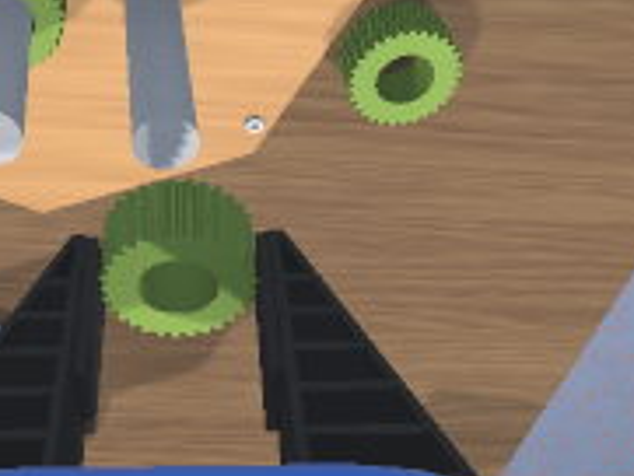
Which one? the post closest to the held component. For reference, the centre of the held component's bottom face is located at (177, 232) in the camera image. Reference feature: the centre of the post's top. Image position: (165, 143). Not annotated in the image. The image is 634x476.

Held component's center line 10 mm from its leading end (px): (178, 273)
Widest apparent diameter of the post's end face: 68 px
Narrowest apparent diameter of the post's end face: 53 px
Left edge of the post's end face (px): (132, 147)
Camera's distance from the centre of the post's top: 18.0 cm
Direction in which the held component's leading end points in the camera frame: [0.01, -0.72, 0.70]
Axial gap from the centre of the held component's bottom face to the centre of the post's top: 16.6 mm
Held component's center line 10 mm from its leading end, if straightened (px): (181, 272)

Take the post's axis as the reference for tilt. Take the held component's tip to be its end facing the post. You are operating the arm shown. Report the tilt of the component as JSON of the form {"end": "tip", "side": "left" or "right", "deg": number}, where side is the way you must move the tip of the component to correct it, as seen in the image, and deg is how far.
{"end": "tip", "side": "left", "deg": 4}

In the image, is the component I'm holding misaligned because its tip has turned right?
Yes

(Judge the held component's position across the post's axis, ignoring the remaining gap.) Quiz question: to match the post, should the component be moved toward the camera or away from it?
Toward it
